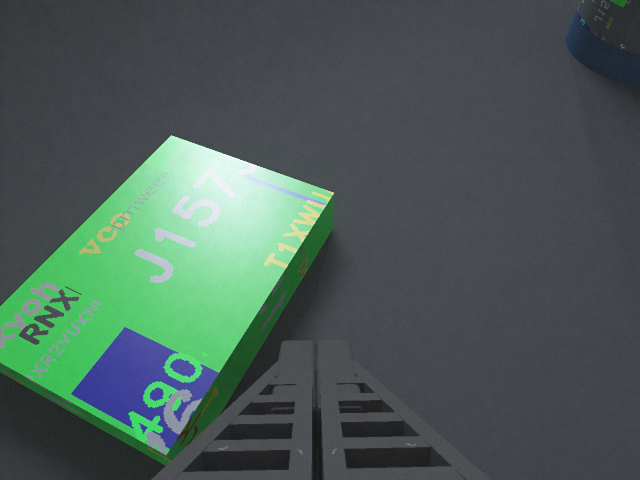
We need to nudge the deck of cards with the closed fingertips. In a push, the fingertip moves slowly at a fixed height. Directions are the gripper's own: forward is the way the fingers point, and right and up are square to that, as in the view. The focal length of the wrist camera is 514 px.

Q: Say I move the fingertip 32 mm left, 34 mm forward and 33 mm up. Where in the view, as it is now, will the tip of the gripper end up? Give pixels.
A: [217, 239]

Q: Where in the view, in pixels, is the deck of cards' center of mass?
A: [176, 276]

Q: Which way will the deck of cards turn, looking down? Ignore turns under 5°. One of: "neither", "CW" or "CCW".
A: CCW

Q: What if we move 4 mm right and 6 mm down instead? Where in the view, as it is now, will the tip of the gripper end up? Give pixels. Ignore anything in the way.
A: [330, 390]

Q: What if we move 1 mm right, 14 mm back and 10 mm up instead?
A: [321, 352]

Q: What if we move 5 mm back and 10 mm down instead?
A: [316, 412]
